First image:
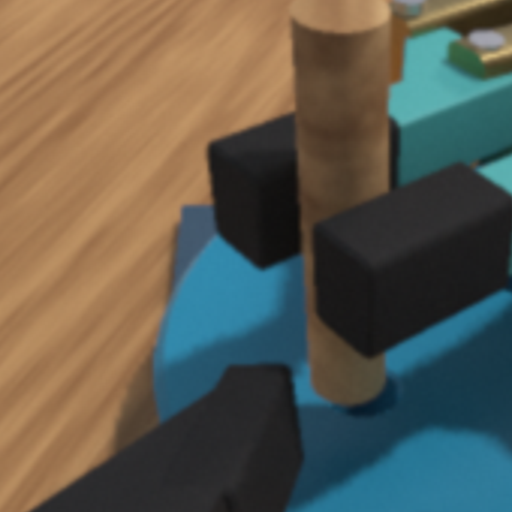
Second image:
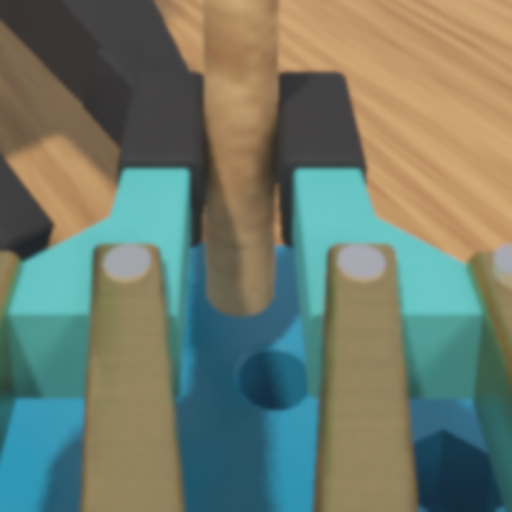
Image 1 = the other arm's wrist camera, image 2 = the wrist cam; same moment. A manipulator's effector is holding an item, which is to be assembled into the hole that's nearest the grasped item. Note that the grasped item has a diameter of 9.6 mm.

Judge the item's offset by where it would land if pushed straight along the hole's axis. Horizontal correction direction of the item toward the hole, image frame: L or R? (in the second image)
R

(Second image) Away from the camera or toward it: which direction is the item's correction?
Toward the camera.

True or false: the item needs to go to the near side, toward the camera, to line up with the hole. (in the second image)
True

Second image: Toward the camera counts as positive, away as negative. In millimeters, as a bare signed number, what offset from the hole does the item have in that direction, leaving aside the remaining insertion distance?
-6
